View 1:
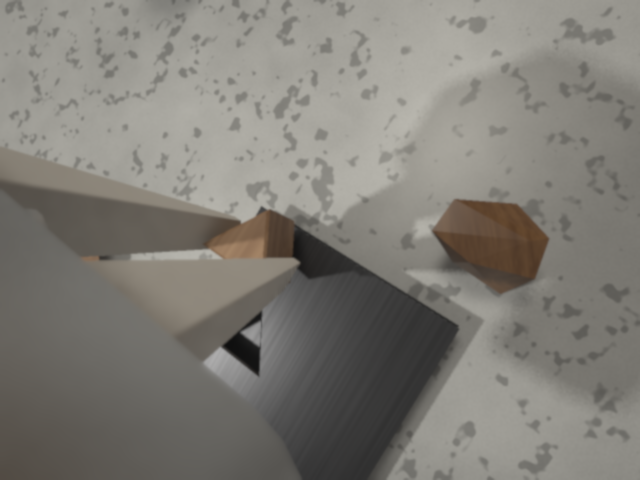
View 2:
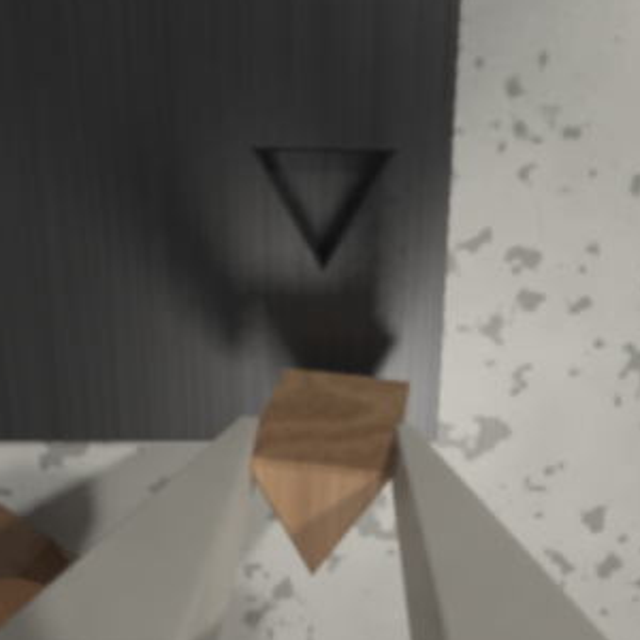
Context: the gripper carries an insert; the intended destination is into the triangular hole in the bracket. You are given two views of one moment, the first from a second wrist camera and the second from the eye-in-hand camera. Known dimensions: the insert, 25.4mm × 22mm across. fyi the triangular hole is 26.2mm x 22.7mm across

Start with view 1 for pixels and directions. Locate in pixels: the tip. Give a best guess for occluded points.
[275, 250]
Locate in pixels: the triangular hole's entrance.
[243, 341]
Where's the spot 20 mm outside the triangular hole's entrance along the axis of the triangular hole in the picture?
[218, 348]
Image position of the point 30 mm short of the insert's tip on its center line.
[252, 247]
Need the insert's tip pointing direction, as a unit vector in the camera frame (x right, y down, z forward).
[0.13, 0.07, 0.99]
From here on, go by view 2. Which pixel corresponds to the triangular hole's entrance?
[323, 191]
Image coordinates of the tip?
[345, 406]
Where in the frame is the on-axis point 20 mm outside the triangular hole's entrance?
[323, 208]
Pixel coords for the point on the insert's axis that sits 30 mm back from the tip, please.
[323, 480]
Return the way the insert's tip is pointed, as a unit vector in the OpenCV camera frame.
[0.11, -0.37, 0.92]
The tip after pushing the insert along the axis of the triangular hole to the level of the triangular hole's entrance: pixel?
[344, 391]
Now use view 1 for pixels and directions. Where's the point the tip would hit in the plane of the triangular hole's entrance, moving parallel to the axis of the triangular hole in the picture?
[283, 252]
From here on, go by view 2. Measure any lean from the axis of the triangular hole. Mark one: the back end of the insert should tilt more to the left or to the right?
right
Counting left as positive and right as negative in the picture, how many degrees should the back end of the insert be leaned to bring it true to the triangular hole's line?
-9°
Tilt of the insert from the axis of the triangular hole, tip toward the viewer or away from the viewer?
toward
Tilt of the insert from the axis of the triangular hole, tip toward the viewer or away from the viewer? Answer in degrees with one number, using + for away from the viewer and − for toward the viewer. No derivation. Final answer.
-3
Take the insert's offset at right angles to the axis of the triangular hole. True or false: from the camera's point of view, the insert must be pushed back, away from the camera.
False
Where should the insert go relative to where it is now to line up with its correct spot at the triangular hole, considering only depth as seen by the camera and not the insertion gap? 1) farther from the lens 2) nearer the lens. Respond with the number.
2
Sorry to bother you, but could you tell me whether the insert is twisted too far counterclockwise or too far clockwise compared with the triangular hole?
Clockwise
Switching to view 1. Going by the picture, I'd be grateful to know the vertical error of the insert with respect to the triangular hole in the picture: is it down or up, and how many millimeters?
Up, 36.9 mm
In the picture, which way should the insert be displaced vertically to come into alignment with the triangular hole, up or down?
Down
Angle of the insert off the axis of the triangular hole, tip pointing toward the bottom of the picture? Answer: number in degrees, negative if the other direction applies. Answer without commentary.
-3
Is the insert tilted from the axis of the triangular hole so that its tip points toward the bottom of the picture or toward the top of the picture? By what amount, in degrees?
up, 3 degrees
